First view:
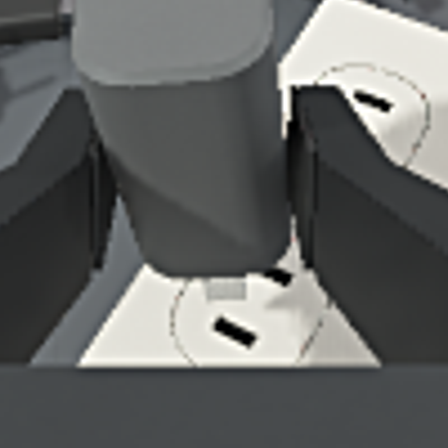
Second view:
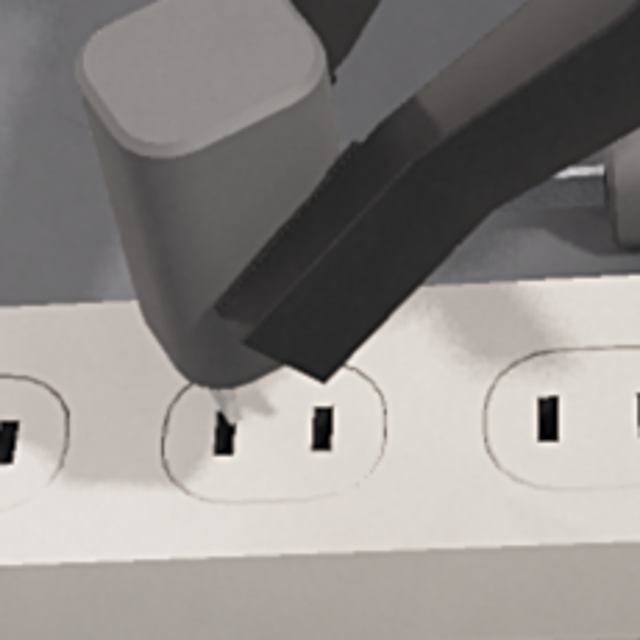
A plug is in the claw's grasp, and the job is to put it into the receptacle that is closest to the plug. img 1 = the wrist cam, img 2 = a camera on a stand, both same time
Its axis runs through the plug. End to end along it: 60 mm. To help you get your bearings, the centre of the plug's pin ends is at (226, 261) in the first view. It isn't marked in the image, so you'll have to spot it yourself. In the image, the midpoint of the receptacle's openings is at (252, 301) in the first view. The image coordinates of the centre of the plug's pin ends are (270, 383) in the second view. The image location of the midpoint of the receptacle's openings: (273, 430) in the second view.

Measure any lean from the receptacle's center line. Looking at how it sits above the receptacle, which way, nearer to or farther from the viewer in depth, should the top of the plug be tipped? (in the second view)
Away from the viewer

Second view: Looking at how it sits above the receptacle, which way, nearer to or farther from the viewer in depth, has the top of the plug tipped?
Toward the viewer

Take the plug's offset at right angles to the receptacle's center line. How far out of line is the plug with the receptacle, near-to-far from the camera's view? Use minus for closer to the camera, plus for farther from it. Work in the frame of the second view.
-3.9 mm

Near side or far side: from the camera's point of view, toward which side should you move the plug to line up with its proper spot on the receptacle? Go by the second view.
Far side

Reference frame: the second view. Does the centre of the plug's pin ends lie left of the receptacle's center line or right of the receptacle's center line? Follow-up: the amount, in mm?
Right, 0.8 mm

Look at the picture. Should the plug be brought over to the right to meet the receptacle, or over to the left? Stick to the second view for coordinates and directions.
left

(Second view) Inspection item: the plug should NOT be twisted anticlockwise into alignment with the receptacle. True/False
True

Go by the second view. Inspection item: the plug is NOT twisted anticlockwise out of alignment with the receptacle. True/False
False

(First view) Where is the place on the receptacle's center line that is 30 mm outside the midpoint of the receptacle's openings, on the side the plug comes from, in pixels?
(249, 209)

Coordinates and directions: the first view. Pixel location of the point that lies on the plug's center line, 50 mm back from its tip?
(182, 50)

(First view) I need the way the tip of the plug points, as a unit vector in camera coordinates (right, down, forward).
[0.14, 0.60, 0.79]

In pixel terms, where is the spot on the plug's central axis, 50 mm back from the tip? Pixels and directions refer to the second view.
(211, 117)

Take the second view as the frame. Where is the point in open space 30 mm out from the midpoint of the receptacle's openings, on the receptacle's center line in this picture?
(241, 275)

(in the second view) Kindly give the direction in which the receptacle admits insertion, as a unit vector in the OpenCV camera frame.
[0.13, 0.66, 0.74]

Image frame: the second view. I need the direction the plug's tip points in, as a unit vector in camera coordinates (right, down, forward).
[0.13, 0.61, 0.78]

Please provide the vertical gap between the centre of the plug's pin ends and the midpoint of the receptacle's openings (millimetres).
13.7 mm

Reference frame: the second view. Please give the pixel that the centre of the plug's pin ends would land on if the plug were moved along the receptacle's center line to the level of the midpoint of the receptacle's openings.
(284, 452)

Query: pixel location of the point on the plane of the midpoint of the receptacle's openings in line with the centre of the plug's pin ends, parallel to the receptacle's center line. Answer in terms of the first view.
(229, 299)

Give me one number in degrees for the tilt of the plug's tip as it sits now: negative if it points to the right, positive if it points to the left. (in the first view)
-3.5°

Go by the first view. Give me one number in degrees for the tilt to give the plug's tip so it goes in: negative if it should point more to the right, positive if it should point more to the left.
+3.5°
